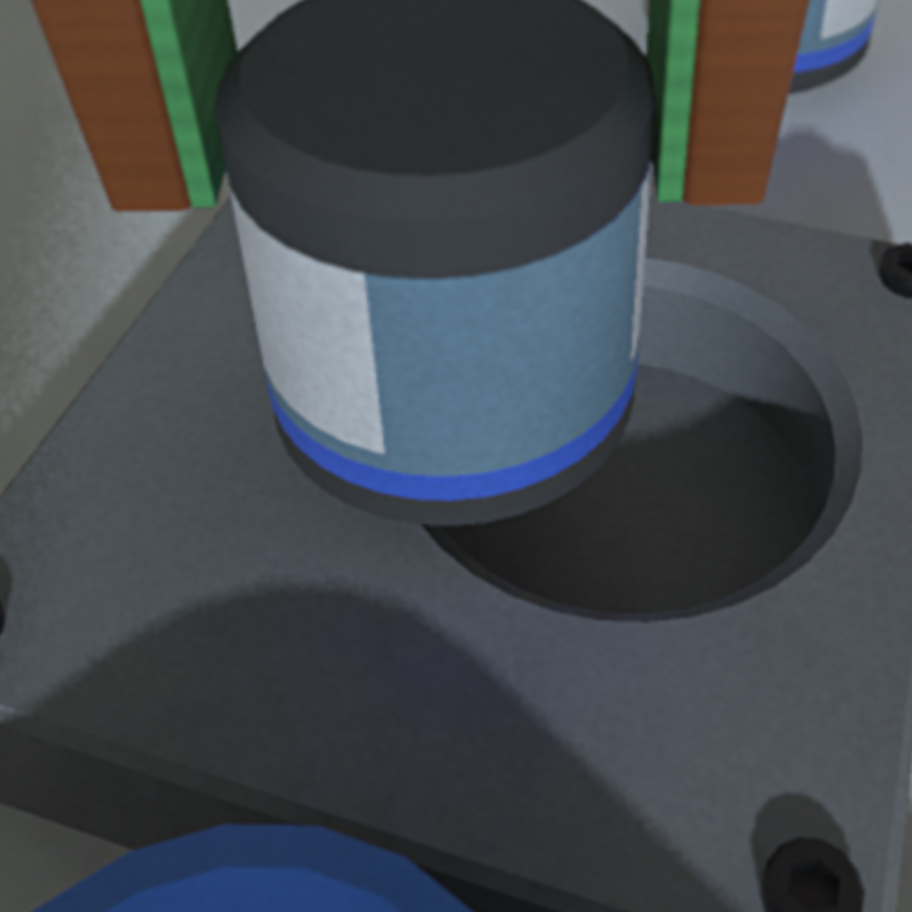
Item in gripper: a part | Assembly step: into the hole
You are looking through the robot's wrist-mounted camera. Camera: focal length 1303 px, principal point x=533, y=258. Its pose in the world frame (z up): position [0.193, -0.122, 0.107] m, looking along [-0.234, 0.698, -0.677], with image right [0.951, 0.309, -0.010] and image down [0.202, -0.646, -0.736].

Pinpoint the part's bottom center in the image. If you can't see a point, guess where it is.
x=455, y=396
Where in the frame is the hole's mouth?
x=623, y=415
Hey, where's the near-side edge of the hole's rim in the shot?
x=636, y=599
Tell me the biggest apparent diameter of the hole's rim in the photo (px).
428 px
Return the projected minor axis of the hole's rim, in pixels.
326 px
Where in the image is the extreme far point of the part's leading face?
x=461, y=292
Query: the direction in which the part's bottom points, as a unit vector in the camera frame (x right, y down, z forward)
[0.00, 0.76, 0.65]
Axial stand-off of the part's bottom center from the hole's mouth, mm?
2.1 mm
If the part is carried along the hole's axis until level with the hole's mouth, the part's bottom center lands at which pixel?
x=456, y=411
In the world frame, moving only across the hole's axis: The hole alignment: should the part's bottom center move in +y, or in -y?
+y
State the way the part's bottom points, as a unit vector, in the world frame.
[0.00, -0.04, -1.00]
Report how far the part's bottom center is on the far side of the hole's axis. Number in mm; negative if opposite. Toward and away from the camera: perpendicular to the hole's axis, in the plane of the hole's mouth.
0.6
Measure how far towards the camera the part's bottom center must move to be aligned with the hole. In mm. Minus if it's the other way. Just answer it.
0.6
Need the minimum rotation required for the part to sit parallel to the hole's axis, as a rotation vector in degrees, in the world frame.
[2, 0, 0]
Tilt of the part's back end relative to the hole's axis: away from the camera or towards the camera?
away
